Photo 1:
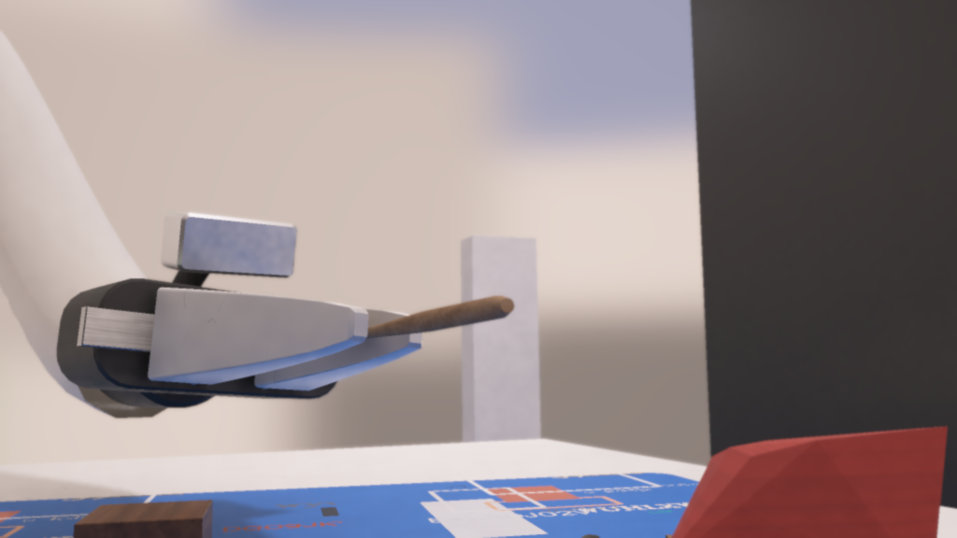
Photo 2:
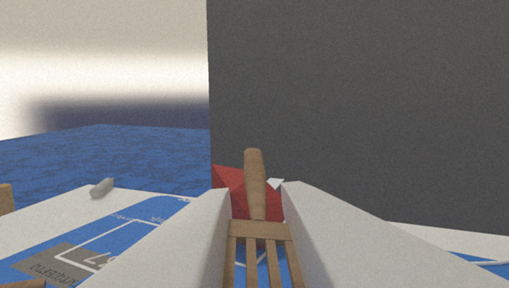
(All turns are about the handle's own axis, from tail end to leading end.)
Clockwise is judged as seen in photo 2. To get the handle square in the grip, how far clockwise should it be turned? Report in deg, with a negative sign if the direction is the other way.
-11
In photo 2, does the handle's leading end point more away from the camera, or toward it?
away
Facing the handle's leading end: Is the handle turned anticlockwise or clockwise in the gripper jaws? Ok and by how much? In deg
11° anticlockwise
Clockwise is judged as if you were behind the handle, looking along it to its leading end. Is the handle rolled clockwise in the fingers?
yes
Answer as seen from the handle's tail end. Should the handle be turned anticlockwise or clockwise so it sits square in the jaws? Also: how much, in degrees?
11° anticlockwise
